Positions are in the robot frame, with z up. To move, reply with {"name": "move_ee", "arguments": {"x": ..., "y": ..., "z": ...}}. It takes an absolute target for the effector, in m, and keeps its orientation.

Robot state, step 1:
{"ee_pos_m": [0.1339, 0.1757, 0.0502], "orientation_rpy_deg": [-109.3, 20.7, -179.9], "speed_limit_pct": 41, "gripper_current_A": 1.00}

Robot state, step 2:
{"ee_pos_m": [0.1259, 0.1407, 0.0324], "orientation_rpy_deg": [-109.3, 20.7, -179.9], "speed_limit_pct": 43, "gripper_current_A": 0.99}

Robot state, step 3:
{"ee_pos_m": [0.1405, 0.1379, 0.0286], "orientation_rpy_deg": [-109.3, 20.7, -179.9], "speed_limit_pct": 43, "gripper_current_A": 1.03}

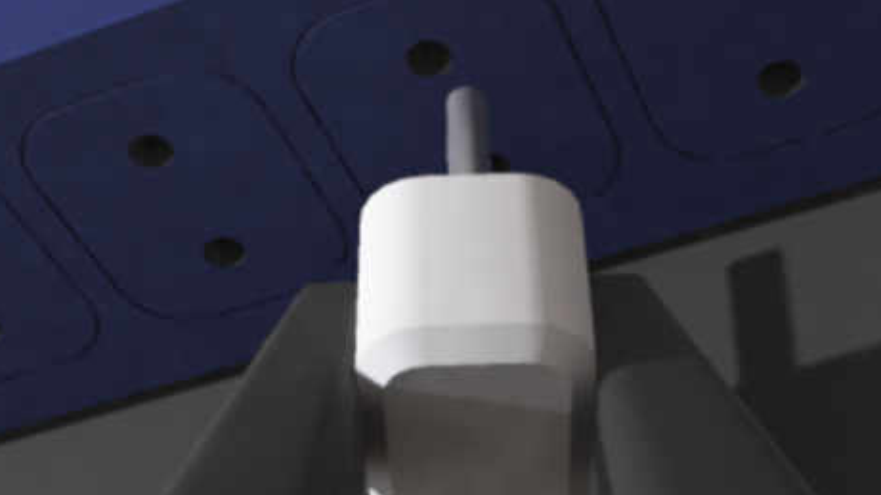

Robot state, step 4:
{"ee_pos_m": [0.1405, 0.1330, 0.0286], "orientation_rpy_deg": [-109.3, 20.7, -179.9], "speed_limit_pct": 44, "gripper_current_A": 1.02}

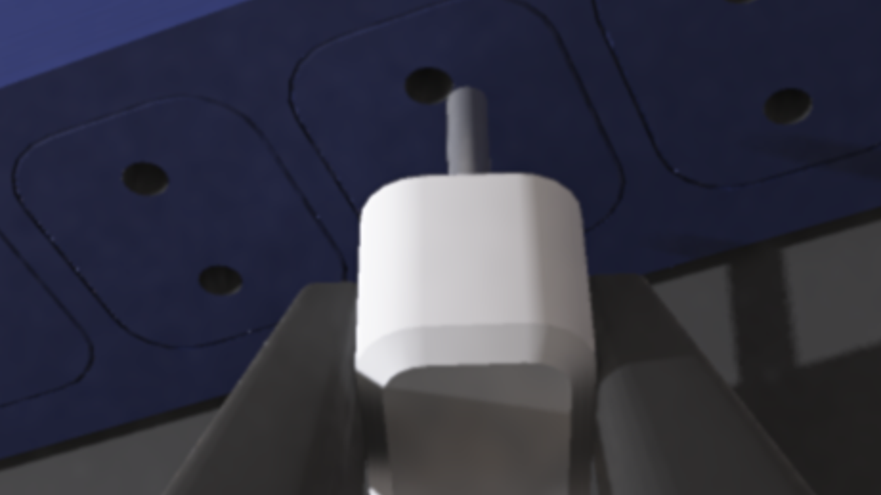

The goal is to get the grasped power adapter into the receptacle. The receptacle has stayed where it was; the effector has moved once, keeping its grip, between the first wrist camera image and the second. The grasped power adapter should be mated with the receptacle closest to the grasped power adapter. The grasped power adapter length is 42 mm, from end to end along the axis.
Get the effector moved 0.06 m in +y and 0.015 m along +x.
{"name": "move_ee", "arguments": {"x": 0.1555, "y": 0.1930, "z": 0.0286}}
